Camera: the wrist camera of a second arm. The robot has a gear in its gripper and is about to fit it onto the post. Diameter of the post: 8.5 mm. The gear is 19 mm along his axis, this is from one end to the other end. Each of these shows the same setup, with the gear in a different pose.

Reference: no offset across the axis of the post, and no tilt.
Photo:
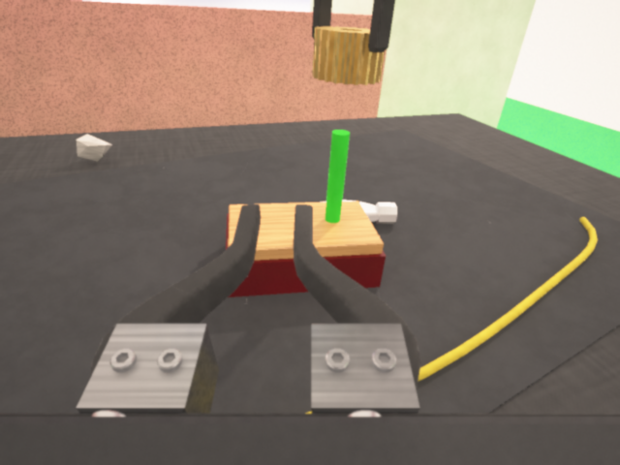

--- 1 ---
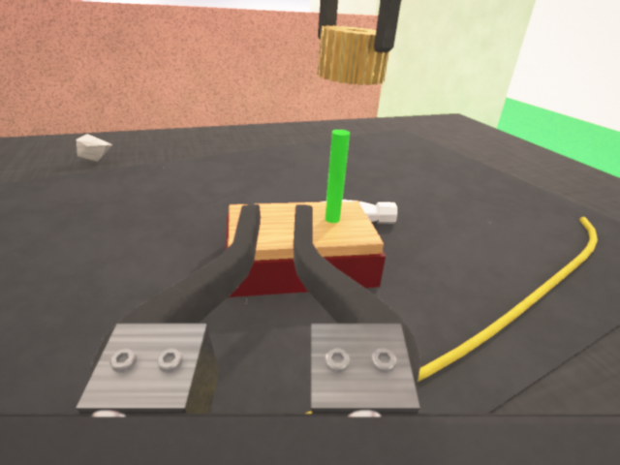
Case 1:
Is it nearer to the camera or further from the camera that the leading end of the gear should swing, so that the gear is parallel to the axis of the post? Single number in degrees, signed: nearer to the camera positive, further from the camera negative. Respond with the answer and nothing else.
0.7
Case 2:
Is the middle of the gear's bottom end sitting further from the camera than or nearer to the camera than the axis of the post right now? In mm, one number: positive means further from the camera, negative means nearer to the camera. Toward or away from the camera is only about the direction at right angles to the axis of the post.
3.4
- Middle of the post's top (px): (341, 132)

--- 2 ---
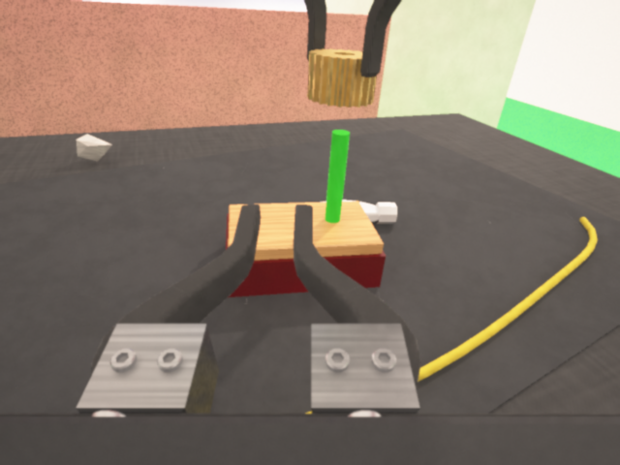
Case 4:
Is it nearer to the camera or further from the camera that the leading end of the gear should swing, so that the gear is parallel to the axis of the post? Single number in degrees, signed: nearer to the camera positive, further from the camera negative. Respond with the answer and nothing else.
0.0
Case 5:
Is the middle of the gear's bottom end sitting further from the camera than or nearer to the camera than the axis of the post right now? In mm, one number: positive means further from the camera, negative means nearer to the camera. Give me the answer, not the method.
0.7
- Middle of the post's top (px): (341, 132)

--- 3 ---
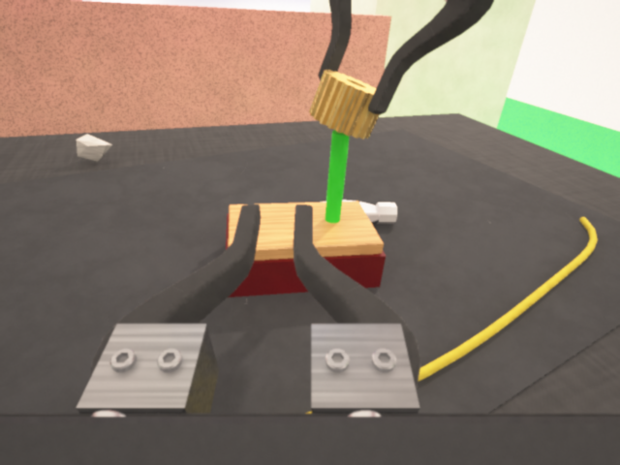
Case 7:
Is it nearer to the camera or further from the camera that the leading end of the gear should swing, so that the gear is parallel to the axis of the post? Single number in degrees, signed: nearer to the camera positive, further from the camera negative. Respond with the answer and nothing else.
-2.7
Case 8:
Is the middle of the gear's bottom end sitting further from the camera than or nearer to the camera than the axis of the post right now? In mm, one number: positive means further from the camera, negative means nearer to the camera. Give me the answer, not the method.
-3.0
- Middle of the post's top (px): (341, 132)

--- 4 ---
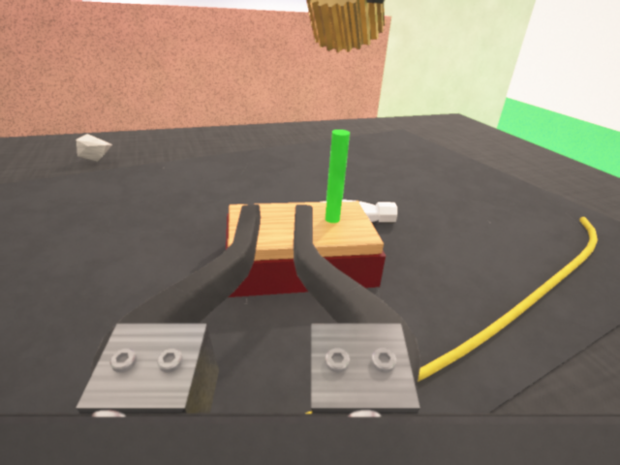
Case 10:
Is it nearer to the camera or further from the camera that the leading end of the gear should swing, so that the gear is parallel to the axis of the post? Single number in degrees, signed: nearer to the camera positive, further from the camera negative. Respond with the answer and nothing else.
30.5
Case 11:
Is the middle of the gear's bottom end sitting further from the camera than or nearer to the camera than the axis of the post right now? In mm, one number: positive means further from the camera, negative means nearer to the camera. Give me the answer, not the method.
2.7
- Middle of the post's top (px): (341, 132)

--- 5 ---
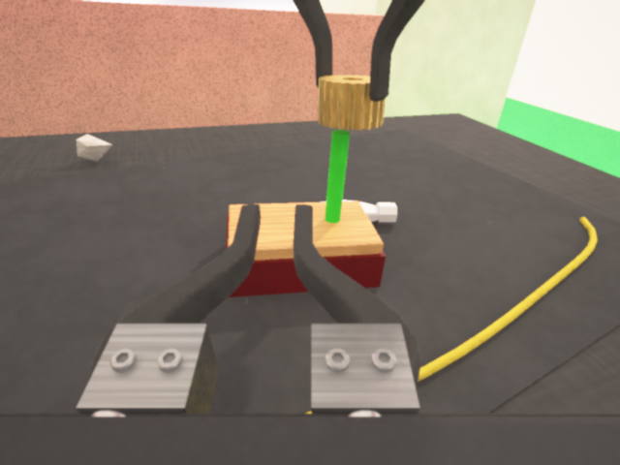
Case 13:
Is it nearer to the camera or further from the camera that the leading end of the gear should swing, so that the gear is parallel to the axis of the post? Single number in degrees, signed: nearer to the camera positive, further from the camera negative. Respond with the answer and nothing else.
-2.8
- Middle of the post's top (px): (341, 132)

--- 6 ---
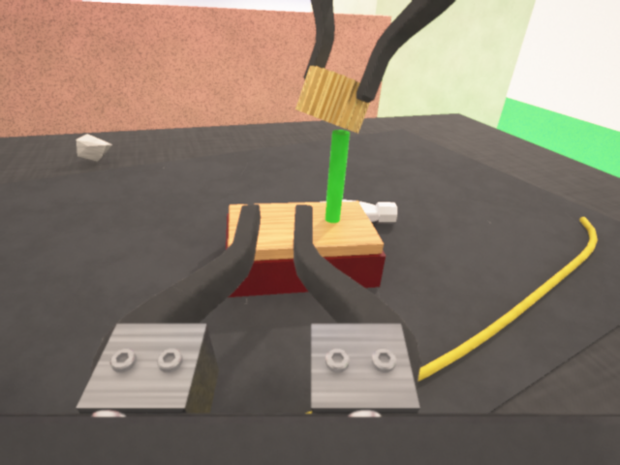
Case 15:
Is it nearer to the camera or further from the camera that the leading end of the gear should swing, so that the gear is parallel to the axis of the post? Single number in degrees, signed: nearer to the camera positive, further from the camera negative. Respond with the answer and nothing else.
-15.3
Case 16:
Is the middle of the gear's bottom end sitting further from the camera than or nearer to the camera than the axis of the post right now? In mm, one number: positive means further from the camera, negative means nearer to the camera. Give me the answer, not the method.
-6.6
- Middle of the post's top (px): (341, 132)

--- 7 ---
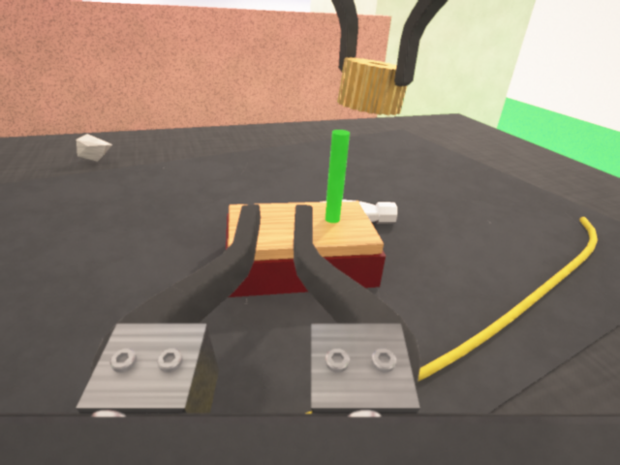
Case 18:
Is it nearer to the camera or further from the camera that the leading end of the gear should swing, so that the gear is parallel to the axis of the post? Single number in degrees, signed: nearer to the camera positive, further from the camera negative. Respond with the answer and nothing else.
-2.7
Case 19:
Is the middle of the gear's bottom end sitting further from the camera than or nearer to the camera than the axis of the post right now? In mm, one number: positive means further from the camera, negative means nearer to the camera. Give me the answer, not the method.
6.7
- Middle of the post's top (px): (341, 132)
